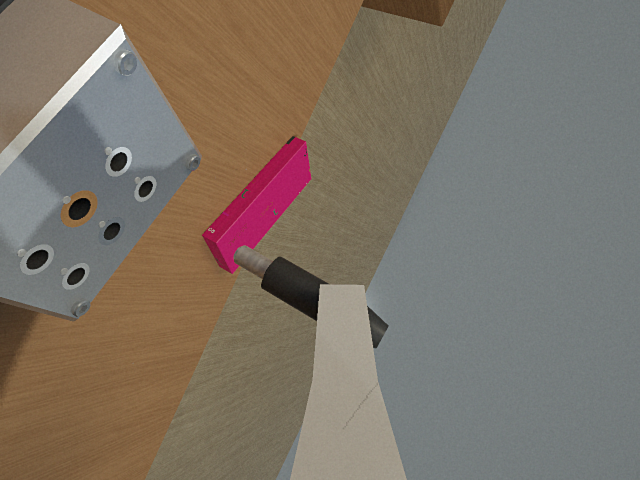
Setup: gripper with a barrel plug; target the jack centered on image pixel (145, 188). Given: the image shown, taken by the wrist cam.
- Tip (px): [237, 252]
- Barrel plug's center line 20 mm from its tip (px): [300, 289]
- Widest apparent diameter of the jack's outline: 19 px
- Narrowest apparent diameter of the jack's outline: 12 px
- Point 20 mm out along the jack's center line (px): [196, 218]
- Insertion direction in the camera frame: [-0.85, -0.47, 0.23]
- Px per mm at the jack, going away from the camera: 2.1
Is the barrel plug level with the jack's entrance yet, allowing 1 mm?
No
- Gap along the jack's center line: 40.3 mm
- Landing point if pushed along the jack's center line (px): [125, 187]
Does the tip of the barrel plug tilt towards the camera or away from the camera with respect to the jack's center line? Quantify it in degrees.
0 degrees
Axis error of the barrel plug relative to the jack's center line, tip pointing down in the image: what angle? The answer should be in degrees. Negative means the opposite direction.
0
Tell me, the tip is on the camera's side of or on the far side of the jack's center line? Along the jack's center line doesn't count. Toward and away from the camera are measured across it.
Camera's side
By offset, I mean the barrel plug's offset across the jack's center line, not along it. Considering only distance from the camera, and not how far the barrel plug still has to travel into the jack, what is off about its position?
It is too close to the camera
